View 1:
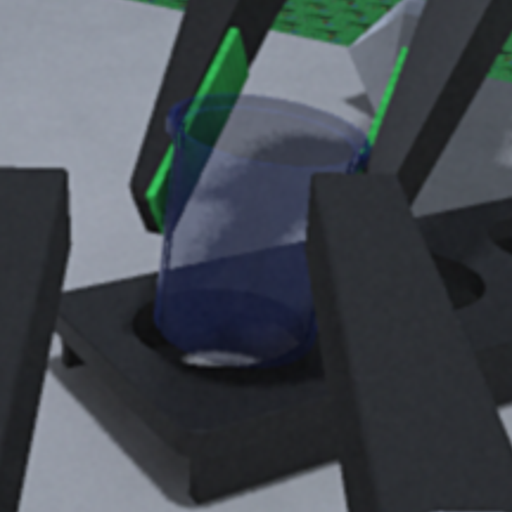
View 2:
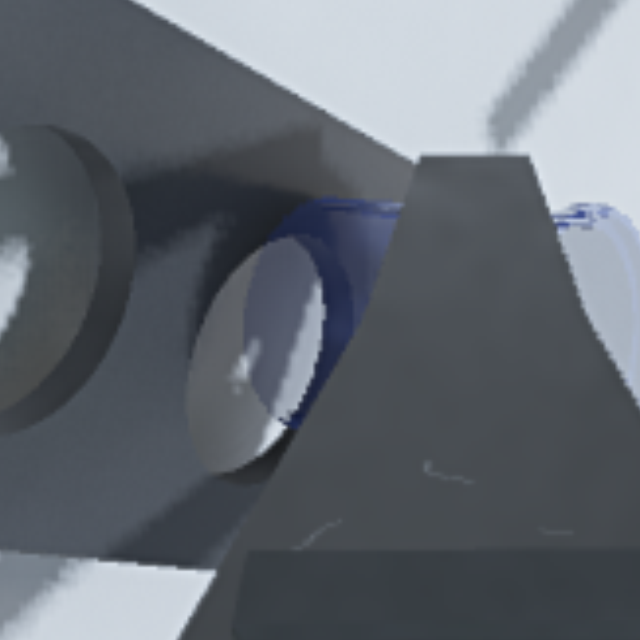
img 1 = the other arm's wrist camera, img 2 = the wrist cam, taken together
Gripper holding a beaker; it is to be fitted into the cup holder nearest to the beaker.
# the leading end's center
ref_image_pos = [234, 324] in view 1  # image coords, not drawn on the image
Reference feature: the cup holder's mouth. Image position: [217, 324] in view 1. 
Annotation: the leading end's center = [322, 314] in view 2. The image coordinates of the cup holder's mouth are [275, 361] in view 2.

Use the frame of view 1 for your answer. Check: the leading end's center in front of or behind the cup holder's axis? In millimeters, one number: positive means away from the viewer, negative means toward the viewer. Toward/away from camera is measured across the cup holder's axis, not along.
-7.0

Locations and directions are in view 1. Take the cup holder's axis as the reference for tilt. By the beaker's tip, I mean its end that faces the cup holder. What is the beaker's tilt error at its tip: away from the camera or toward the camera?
The tip is off by 3° away from the camera.

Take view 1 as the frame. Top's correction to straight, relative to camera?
3° away from the camera.

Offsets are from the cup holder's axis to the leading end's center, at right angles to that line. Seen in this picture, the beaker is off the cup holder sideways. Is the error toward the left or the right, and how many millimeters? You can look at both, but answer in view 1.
Toward the right, 3.1 mm

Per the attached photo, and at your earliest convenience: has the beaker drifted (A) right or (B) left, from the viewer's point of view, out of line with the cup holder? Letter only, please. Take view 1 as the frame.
A

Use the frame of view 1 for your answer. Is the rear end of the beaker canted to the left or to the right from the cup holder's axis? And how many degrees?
7° right

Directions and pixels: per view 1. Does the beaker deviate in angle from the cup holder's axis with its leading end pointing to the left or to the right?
Left

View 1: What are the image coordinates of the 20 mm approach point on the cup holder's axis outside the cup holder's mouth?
[221, 228]

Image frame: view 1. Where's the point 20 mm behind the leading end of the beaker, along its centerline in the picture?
[251, 227]

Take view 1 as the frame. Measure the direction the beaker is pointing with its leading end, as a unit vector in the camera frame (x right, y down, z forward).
[-0.13, 0.88, 0.45]

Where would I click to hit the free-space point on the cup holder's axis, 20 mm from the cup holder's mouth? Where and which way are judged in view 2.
[403, 403]

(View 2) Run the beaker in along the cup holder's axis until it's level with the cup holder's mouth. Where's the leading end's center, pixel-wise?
[299, 307]

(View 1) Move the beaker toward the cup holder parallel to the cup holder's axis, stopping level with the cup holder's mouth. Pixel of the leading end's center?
[233, 341]
